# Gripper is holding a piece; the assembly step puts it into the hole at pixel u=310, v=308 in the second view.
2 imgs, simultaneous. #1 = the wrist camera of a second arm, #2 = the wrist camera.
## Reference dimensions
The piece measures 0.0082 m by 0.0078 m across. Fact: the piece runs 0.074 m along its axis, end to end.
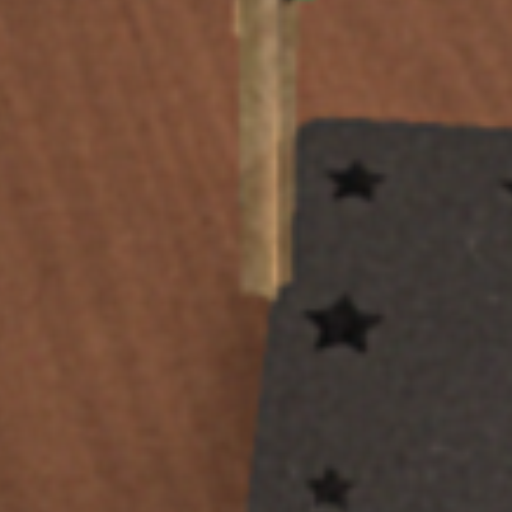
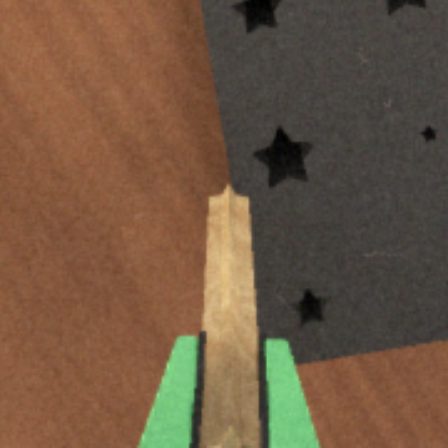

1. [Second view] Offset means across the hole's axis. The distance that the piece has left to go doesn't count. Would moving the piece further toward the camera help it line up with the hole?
No
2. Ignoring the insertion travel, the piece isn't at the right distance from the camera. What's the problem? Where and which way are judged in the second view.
It's too close to the camera.
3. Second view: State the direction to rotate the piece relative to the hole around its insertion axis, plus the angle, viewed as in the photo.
counterclockwise, 11°
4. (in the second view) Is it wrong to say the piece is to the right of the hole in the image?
Yes
